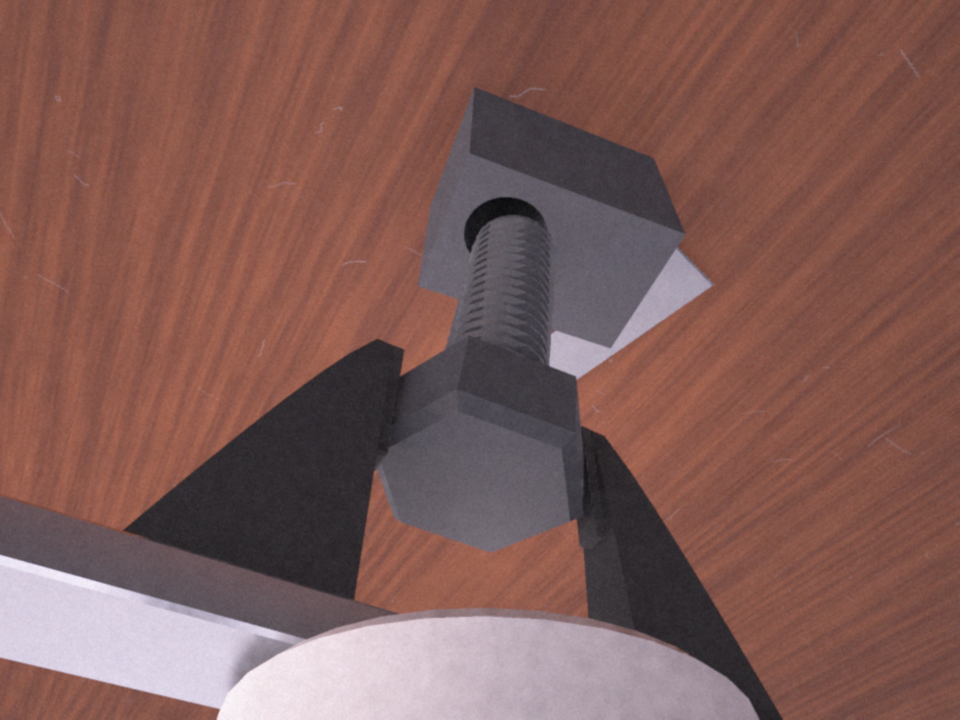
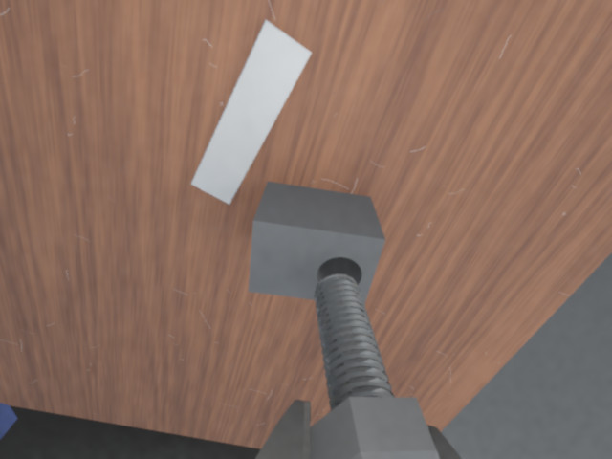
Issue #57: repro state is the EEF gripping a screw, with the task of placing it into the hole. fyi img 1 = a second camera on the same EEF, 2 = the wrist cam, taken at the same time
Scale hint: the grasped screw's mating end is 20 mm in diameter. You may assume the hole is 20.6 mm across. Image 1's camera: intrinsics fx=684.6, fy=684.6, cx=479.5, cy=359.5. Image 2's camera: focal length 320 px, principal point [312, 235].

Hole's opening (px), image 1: [505, 235]
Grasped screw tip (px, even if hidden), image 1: [514, 251]
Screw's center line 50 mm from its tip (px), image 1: [492, 388]
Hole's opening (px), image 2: [339, 275]
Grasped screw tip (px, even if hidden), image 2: [336, 290]
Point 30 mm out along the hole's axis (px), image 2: [344, 325]
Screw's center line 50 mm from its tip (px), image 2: [361, 400]
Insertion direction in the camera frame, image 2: [0.01, -0.51, 0.86]
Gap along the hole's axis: 8.9 mm
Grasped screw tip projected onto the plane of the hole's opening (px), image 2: [335, 277]
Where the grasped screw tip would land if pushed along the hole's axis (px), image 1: [514, 232]

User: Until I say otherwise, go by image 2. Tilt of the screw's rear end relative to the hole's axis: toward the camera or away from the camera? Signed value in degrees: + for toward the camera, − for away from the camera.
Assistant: -1

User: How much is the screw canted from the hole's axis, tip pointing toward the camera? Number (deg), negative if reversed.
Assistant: 1

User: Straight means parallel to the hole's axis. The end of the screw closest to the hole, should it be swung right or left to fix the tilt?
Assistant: It should be swung right.

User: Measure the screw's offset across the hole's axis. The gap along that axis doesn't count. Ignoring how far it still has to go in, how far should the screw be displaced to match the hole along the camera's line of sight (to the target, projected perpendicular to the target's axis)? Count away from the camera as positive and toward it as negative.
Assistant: -1.0 mm

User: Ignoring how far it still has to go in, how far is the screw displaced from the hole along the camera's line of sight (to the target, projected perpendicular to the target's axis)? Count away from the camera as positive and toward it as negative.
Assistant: +1.0 mm

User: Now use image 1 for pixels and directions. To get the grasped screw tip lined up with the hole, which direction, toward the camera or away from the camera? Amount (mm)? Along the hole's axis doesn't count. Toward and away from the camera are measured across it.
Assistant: Away, 0.7 mm

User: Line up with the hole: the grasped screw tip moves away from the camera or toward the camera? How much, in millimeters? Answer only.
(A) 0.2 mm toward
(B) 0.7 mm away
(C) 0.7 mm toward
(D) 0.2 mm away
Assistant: B
